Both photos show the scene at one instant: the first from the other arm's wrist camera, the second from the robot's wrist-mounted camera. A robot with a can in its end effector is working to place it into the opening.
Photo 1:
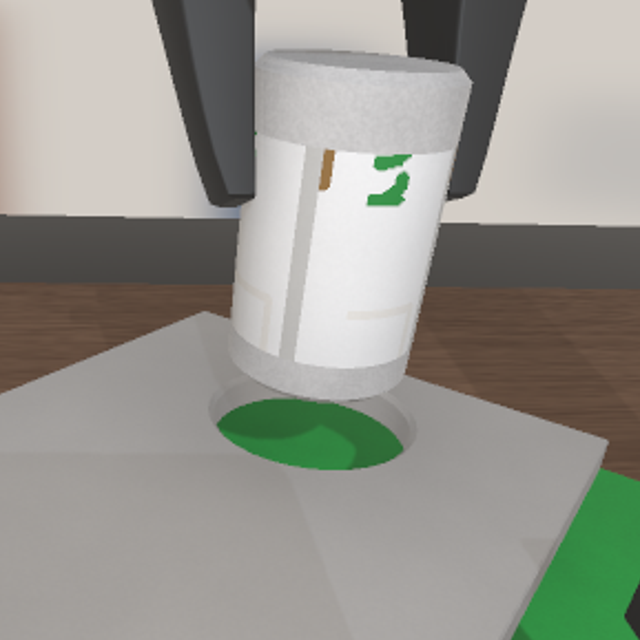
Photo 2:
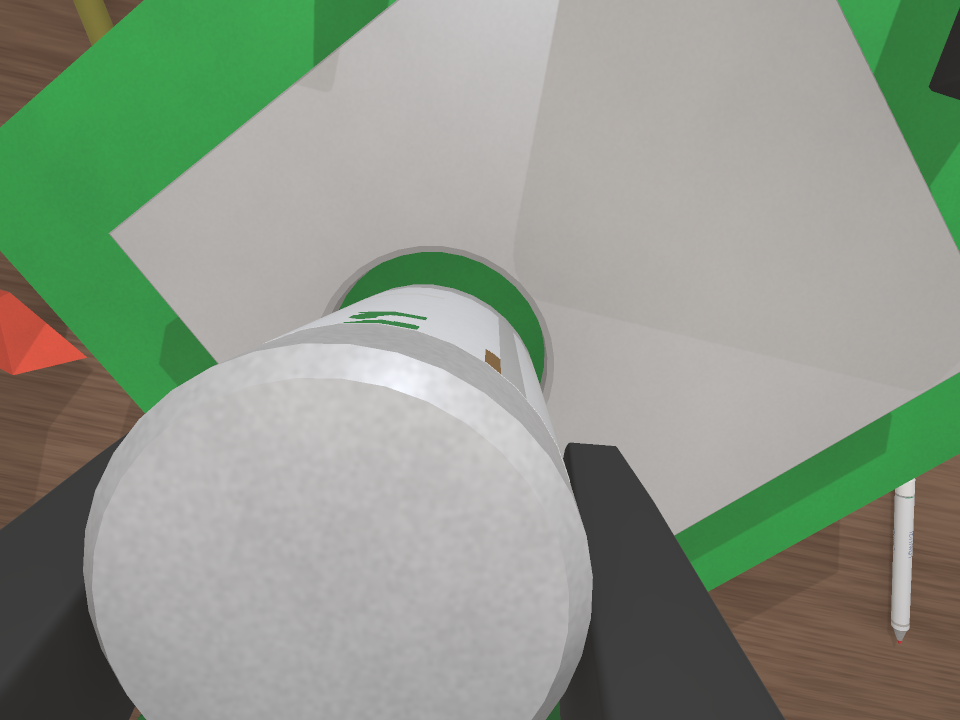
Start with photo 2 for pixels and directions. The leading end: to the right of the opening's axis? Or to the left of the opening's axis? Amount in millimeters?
Right, 0.4 mm
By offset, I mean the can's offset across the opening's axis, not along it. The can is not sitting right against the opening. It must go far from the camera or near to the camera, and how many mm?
Near to the camera, by 1.2 mm.
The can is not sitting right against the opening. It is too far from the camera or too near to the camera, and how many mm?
Too far from the camera, by 1.2 mm.
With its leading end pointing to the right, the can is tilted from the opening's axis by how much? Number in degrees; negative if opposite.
1
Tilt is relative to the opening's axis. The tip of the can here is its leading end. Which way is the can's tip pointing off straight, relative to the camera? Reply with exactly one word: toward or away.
away
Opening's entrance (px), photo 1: [310, 412]
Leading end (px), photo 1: [314, 361]
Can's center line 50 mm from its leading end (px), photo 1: [351, 129]
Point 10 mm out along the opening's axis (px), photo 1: [315, 373]
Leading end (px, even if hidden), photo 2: [426, 394]
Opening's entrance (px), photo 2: [433, 367]
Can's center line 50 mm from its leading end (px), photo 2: [365, 530]
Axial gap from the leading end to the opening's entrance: 12.3 mm
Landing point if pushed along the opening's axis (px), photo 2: [433, 374]
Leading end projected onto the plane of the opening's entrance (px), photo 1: [308, 409]
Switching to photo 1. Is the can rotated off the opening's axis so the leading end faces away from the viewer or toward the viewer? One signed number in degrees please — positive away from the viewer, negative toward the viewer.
4
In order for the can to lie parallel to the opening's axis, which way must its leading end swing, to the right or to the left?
Right
